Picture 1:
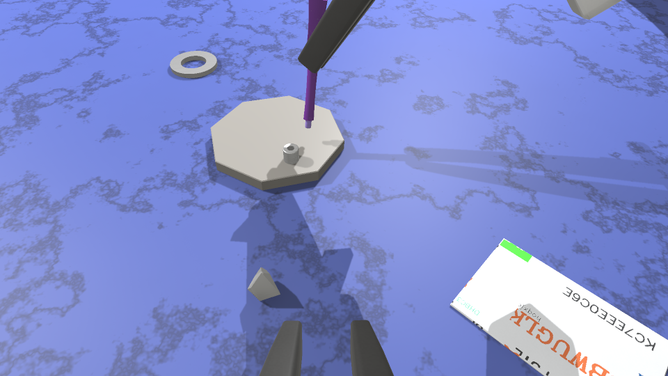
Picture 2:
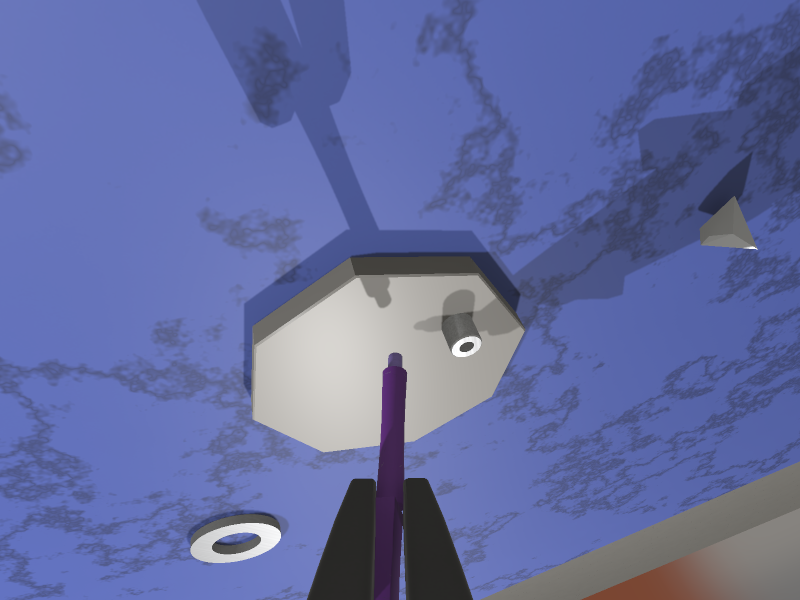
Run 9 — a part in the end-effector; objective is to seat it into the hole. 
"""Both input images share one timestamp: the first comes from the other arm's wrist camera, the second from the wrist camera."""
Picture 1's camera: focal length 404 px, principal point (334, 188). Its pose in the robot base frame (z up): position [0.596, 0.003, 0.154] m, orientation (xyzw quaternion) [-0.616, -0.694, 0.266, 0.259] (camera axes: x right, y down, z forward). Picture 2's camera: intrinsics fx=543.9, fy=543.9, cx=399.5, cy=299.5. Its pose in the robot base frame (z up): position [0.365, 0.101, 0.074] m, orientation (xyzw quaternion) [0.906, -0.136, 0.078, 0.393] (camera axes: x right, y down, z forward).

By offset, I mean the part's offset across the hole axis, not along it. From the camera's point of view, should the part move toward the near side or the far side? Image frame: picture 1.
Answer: Toward the near side.
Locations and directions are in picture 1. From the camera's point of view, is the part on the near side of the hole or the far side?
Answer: The far side.
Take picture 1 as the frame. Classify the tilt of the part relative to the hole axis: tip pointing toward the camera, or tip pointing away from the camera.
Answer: Toward
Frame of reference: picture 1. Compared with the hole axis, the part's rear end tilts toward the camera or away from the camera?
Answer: Away
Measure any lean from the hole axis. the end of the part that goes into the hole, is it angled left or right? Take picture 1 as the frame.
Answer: left
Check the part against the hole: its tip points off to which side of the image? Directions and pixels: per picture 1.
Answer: Left
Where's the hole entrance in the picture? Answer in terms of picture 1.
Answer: (290, 148)
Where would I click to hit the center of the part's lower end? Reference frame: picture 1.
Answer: (308, 127)
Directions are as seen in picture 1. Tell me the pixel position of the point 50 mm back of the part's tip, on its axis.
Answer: (313, 57)
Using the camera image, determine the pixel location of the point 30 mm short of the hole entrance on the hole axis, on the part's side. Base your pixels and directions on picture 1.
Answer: (288, 112)
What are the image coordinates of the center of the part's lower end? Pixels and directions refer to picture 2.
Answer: (395, 356)
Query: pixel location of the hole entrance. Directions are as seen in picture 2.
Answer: (466, 347)
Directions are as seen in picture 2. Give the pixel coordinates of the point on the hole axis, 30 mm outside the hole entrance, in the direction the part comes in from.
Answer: (501, 424)
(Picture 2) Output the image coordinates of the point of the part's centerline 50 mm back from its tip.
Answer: (389, 516)
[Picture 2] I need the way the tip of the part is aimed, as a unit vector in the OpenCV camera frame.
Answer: [0.02, -0.72, 0.70]
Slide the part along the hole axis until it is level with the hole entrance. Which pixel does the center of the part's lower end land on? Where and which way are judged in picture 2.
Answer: (394, 353)
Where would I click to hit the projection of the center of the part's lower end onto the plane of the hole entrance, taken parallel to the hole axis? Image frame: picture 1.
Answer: (308, 128)
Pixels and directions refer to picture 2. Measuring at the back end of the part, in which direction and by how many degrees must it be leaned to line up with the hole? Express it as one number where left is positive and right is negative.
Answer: -15.3°
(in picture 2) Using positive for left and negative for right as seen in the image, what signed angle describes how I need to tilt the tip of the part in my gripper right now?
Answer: 15.3°
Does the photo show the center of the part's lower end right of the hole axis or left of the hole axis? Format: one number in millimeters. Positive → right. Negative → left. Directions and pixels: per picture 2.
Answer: -22.3
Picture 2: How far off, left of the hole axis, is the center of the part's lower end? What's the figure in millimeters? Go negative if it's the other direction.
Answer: +22.3
